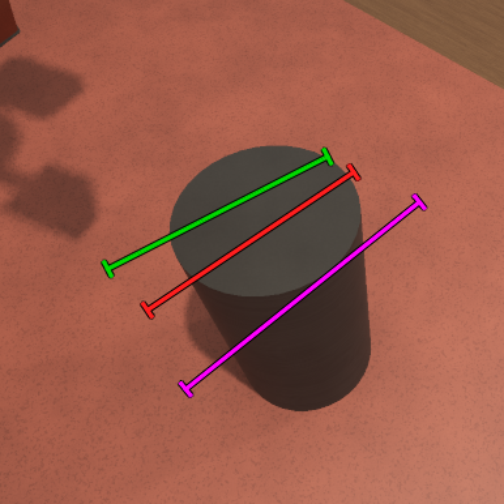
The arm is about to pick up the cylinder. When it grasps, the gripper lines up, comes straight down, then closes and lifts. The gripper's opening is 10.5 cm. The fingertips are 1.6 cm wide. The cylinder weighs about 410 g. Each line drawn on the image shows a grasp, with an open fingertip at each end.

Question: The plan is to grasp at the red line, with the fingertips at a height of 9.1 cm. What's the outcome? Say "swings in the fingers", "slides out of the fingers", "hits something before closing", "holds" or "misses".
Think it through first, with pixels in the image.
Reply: Open fingertips: (147, 310) and (353, 172)
Way in: clear.
The fingers overlap it by 2.9 cm from their tips.
Width at the pads: 6.8 cm
Once gripped, the pads press on it about 10° from head-on.
Weight: about 410 g
Center of mass: (290, 294), 1.5 cm horizontally from the middle of where it's gripped
The pads can hold that.
Answer: holds
